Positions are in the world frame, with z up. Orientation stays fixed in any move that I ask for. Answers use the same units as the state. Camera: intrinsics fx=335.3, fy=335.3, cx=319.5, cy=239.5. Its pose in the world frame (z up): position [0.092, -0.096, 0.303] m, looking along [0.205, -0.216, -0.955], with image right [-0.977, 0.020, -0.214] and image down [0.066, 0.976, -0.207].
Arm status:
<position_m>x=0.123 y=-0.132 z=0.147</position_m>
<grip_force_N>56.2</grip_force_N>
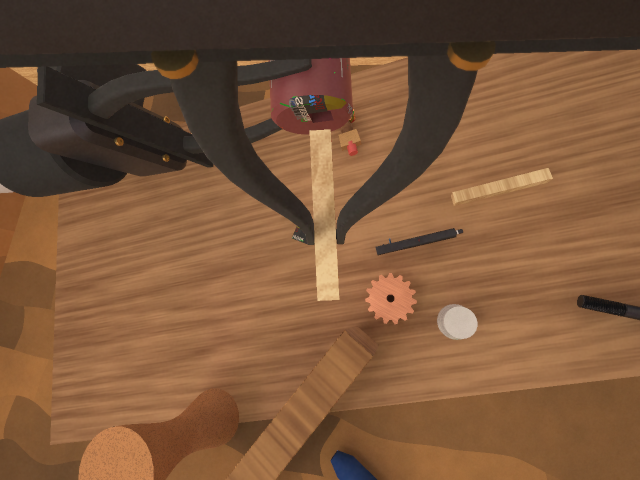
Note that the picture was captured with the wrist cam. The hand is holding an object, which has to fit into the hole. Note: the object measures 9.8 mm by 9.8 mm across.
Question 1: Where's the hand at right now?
x=0.123 y=-0.132 z=0.147
